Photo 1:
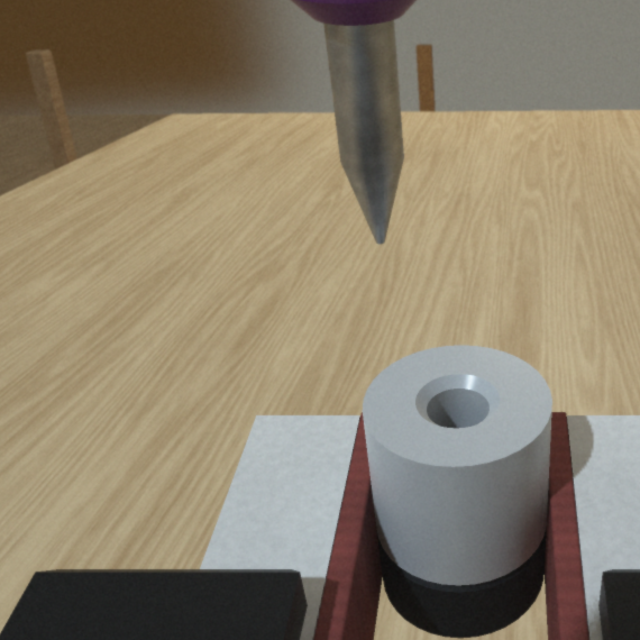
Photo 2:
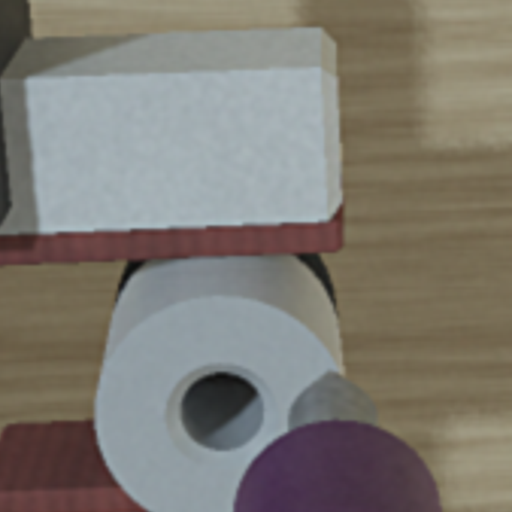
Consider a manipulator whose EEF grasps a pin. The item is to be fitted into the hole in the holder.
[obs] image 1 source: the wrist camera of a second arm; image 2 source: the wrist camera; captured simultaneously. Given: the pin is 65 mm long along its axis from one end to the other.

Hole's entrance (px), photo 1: [457, 400]
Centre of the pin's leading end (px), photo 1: [380, 242]
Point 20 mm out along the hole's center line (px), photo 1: [450, 200]
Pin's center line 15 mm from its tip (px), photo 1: [364, 78]
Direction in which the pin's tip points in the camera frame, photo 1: [0.00, 0.83, 0.56]
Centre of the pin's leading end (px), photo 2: [331, 376]
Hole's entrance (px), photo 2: [222, 416]
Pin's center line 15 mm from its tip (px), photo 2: [335, 467]
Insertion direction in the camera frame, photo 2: [-0.08, -0.35, 0.93]
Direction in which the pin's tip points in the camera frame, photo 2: [-0.07, -0.35, 0.94]
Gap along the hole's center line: 12 mm
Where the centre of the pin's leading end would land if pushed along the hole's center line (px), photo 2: [325, 313]
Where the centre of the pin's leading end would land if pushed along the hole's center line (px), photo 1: [390, 352]
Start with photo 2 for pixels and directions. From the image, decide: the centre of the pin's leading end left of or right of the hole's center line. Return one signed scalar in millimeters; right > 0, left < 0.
7
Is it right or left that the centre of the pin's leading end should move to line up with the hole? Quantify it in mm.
Left, 7 mm
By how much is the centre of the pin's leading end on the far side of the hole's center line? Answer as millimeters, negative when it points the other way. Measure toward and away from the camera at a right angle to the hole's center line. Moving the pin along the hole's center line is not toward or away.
-7
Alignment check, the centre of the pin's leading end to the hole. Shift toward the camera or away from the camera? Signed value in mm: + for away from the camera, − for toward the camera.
7
